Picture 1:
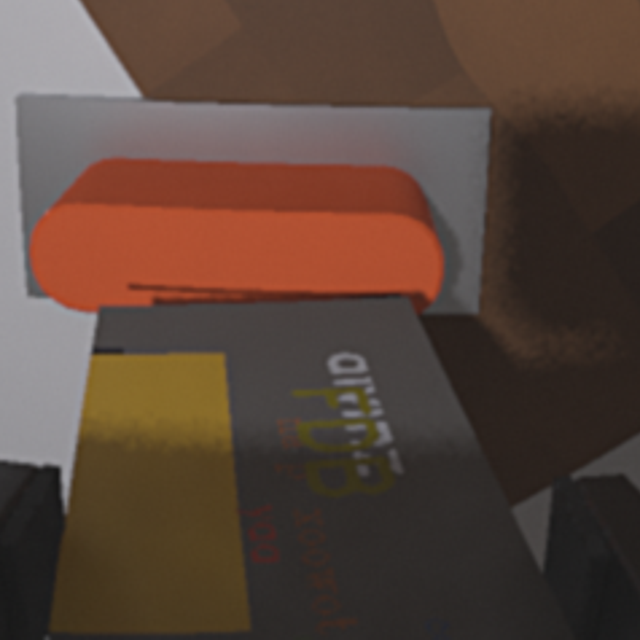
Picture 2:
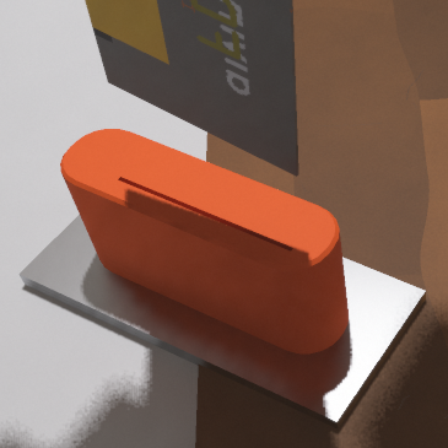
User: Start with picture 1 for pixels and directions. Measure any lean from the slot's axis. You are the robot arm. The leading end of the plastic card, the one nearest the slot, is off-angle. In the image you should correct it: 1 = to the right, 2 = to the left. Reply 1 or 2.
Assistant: 1
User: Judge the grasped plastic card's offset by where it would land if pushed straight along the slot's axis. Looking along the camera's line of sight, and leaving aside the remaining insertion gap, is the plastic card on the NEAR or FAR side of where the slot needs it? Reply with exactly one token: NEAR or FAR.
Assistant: NEAR
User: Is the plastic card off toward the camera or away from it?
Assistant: toward
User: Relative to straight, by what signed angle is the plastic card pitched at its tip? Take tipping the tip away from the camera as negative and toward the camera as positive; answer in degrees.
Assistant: +2.0°
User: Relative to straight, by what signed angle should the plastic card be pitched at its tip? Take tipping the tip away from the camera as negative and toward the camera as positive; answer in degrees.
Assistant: -2.0°
